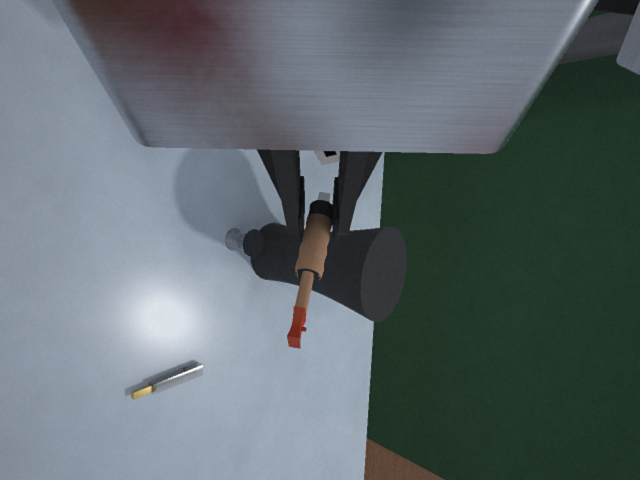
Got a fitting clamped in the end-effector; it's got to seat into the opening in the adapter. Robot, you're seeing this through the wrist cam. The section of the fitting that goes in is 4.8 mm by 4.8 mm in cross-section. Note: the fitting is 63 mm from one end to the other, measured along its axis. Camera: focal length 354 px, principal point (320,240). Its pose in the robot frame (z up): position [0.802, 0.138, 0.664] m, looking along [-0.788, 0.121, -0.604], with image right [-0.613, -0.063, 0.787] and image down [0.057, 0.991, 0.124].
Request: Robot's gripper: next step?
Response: Tilt the fitting's back end 7 degrees right, pivoting on its leading end. Twist it 22 degrees counterclockwise, as seen from its back end. Move the fitting 1 mm right and 3 mm toward the camera. Then slide it straight in.
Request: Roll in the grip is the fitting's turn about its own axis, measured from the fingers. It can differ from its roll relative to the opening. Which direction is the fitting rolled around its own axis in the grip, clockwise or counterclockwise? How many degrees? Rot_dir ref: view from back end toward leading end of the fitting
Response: Hard to tell from this view: somewhere between 7 degrees clockwise and 24 degrees counterclockwise. A closer look or another angle would help.
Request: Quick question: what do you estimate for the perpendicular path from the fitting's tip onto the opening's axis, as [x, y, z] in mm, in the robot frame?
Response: [1.1, -1.7, 2.1]
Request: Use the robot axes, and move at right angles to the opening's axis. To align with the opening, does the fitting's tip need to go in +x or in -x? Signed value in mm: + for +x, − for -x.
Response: +1
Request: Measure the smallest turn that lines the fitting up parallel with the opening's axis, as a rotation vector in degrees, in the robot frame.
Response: [3, -4, 5]
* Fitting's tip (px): (324,195)
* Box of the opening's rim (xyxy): [322, 146, 336, 156]
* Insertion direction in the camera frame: [0.05, -0.86, 0.50]
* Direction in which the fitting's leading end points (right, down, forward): [0.17, -0.83, 0.53]
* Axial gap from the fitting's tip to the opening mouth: 23 mm
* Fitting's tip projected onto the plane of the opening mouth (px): (326,156)
